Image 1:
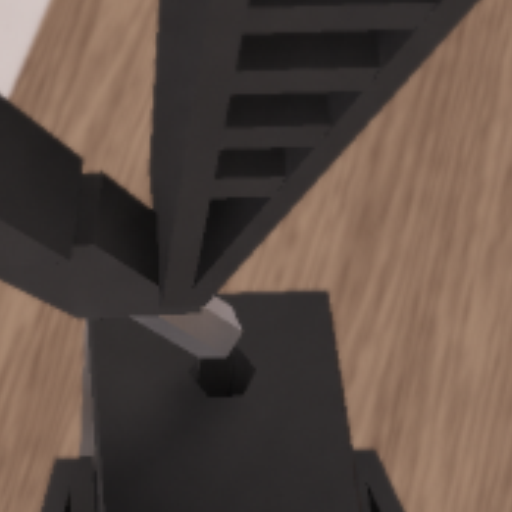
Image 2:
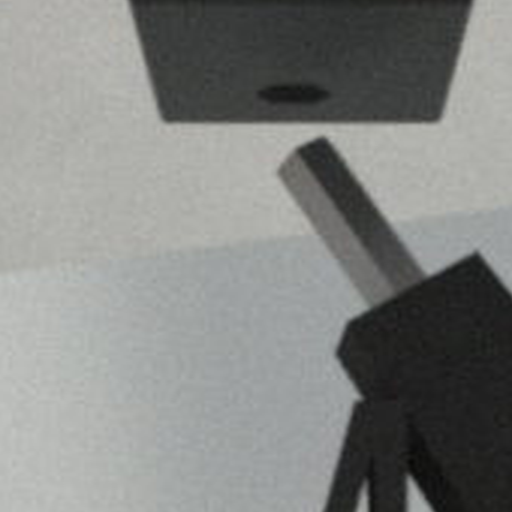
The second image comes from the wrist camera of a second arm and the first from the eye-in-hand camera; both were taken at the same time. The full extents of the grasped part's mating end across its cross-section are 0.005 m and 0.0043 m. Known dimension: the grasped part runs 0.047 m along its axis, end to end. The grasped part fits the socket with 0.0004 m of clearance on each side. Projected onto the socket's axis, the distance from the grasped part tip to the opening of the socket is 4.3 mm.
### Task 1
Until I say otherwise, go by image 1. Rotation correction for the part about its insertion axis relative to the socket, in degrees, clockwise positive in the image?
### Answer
-14
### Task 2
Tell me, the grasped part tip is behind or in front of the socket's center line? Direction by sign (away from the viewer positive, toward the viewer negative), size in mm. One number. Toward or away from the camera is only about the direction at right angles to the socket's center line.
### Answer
+1
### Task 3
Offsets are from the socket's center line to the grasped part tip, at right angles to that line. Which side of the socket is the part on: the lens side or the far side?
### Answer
the far side
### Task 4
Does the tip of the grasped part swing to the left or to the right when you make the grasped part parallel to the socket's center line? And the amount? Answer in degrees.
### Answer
left, 29°
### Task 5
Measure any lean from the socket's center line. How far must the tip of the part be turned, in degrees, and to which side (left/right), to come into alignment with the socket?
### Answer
29 degrees, left
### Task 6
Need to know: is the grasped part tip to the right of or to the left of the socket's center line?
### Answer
left
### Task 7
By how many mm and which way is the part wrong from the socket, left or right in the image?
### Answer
1 mm left
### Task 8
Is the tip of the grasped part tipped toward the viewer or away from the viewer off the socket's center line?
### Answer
away
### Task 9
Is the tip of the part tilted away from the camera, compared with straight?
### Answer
Yes
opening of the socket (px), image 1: [222, 370]
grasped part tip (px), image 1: [216, 333]
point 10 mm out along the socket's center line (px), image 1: [233, 307]
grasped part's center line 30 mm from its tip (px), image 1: [20, 211]
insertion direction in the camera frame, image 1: [0.02, 0.56, 0.83]
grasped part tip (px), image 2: [303, 157]
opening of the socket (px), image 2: [293, 94]
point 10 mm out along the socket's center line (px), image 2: [293, 233]
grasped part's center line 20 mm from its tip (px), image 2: [468, 390]
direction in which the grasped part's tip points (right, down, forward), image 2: [-0.54, -0.70, 0.46]
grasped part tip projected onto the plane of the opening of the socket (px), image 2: [303, 99]
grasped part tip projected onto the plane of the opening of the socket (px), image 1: [212, 359]
